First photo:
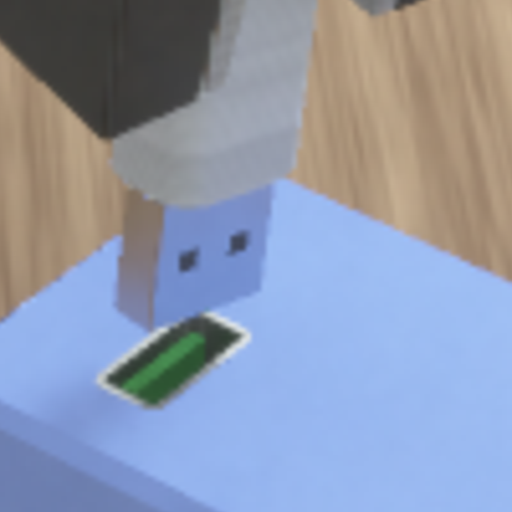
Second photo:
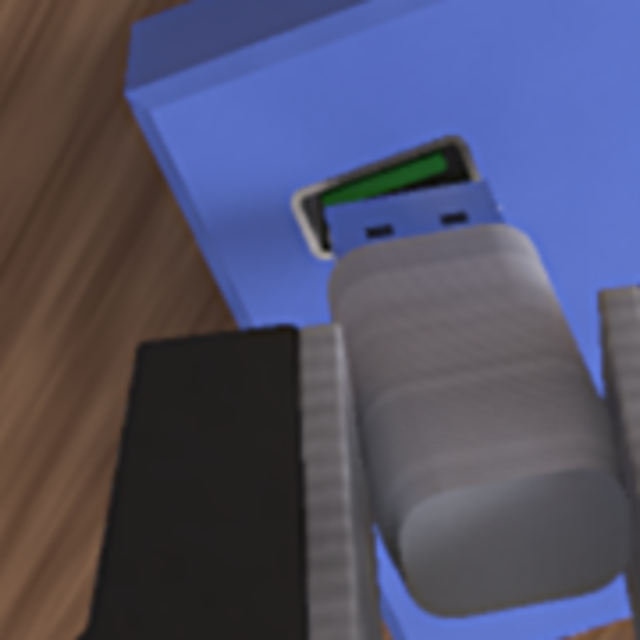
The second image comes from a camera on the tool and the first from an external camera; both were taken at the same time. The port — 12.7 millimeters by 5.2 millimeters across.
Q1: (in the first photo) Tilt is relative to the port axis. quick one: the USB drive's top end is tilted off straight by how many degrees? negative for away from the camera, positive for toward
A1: -5°
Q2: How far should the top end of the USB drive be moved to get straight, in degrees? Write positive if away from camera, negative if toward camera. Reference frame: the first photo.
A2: -5°
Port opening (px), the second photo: (388, 198)
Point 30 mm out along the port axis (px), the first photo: (203, 38)
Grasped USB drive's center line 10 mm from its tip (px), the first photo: (200, 191)
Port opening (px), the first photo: (174, 358)
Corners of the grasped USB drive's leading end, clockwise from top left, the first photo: (111, 309), (224, 268), (262, 293), (148, 335)
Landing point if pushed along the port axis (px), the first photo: (182, 349)
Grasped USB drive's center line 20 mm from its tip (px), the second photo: (452, 351)
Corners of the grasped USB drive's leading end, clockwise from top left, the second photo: (323, 206), (487, 177), (493, 233), (332, 261)
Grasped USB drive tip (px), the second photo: (409, 219)
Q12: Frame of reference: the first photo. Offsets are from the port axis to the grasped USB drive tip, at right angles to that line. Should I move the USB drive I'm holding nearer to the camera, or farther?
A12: I should move it nearer.
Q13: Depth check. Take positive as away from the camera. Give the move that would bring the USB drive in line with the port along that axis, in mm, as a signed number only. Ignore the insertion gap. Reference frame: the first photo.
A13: -1.2
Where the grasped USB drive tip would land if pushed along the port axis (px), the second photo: (405, 190)
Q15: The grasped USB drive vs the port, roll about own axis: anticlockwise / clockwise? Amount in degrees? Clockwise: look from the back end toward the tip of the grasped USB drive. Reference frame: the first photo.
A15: 13° clockwise
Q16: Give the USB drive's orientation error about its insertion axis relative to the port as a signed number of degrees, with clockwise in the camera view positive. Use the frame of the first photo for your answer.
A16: 13°
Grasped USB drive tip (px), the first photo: (187, 301)
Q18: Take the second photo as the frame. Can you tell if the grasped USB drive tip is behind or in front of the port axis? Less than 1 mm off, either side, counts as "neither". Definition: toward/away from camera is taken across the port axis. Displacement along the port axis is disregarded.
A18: neither
